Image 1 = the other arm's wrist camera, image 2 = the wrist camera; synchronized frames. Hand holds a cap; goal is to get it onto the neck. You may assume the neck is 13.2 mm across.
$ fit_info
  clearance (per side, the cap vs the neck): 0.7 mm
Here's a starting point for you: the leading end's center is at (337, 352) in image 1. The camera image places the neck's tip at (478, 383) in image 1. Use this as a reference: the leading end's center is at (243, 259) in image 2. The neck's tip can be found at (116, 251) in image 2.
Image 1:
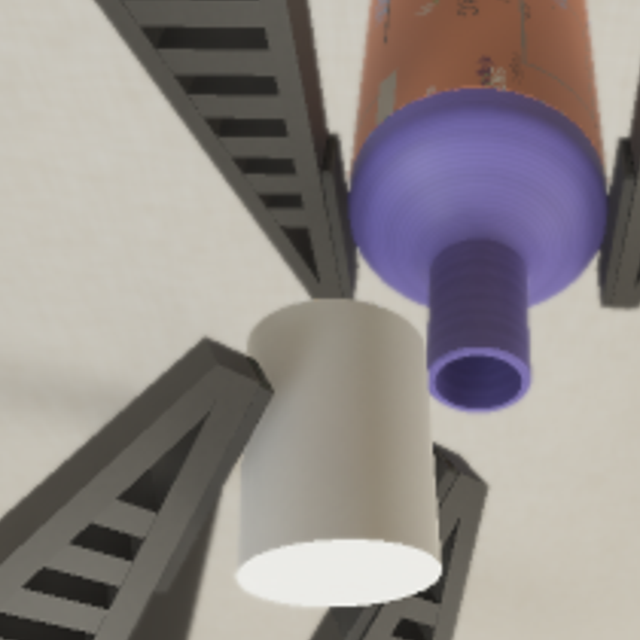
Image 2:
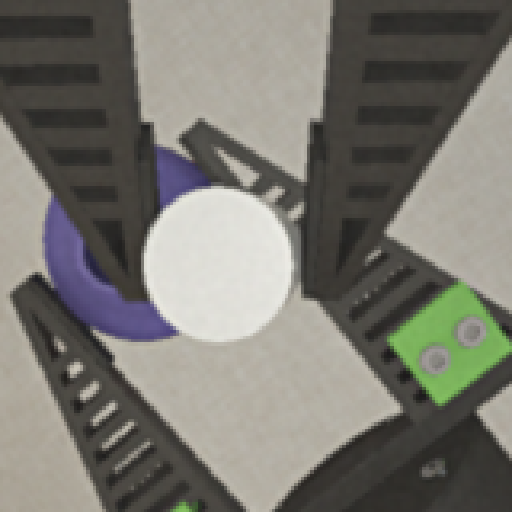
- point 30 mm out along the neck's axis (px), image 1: (478, 611)
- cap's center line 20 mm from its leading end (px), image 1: (340, 528)
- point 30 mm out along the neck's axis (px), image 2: (81, 261)
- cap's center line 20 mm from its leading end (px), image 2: (223, 265)
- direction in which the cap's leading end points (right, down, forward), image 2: [0.15, -0.28, 0.95]
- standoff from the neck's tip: 6.4 mm
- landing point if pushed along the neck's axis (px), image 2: (243, 257)
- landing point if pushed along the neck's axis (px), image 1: (343, 306)

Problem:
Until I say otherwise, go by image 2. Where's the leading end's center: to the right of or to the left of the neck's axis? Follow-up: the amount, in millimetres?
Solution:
right, 20.1 mm

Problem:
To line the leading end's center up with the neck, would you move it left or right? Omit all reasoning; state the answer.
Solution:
left

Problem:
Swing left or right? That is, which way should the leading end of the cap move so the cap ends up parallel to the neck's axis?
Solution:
left

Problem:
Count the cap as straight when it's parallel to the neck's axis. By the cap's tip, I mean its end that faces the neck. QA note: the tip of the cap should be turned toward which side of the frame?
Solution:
Left

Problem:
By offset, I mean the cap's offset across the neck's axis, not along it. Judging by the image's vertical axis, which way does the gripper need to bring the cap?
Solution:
Up

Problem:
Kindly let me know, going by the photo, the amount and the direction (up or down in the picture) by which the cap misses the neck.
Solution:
Down, 0.8 mm

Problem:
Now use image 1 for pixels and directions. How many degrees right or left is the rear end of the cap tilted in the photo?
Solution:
5° right.
